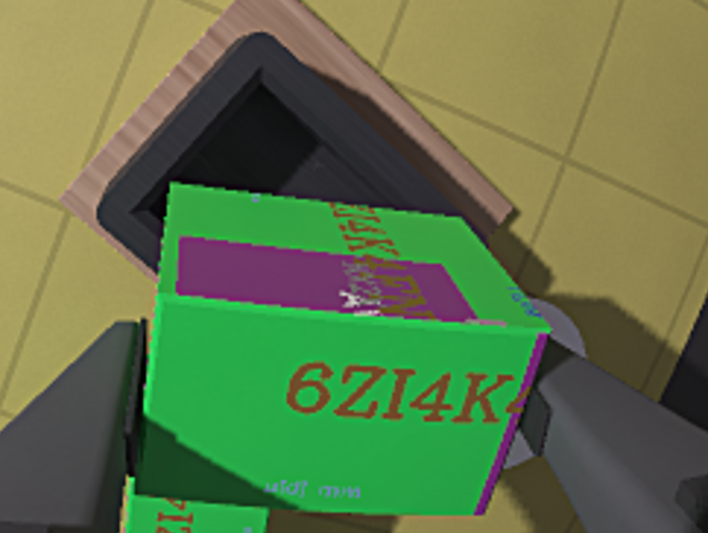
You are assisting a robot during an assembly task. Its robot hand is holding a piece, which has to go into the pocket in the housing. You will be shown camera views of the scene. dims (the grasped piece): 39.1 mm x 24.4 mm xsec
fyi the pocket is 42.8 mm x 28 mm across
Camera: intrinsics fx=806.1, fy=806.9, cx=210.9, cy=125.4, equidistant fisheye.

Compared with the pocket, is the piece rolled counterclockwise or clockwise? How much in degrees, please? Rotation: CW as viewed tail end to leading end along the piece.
Counterclockwise, 34°
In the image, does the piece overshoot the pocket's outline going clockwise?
No.
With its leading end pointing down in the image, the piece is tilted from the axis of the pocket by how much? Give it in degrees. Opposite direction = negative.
-10
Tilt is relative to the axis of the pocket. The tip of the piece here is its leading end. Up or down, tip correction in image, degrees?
Down 10°
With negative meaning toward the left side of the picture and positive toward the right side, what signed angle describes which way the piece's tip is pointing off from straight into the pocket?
+3°
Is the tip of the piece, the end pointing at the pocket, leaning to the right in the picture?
Yes
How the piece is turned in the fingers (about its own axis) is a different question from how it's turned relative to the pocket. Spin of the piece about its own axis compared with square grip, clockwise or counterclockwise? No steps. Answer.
Clockwise
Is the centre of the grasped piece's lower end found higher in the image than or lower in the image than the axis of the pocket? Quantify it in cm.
Lower, 0.2 cm
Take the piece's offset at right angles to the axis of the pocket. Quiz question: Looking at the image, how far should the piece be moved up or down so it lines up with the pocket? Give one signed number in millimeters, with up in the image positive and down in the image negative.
+2 mm
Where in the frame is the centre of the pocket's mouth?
(300, 233)
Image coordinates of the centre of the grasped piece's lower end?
(303, 283)
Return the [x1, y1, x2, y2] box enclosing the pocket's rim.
[146, 82, 444, 370]
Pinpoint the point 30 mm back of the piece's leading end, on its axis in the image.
(337, 408)
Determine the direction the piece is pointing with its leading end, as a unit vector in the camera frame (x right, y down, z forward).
[-0.01, -0.25, 0.97]
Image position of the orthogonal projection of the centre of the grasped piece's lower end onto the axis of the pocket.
(331, 270)
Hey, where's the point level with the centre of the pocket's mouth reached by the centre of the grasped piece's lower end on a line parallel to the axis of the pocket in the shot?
(278, 243)
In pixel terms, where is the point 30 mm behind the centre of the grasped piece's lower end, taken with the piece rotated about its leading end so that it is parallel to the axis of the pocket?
(354, 364)
